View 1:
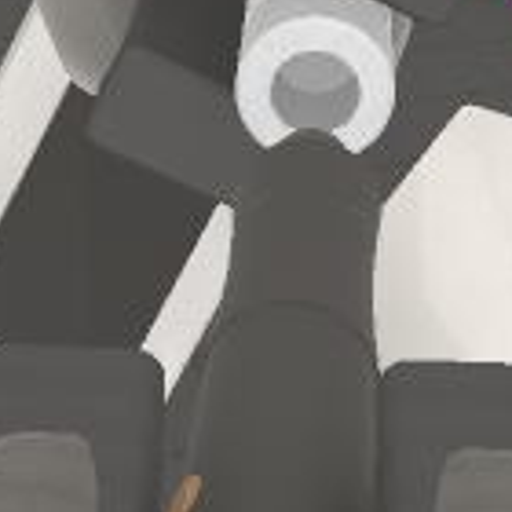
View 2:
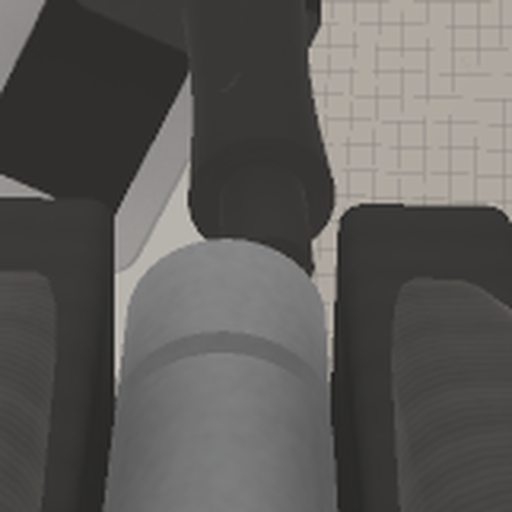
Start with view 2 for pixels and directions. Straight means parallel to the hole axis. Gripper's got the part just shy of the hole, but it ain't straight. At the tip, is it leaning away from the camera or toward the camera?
Away

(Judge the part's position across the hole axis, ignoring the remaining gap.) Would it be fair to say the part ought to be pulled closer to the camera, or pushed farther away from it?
pulled

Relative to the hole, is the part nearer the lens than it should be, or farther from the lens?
Farther

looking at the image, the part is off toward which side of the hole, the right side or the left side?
the right side

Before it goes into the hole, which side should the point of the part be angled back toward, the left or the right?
It should be angled back toward the left.
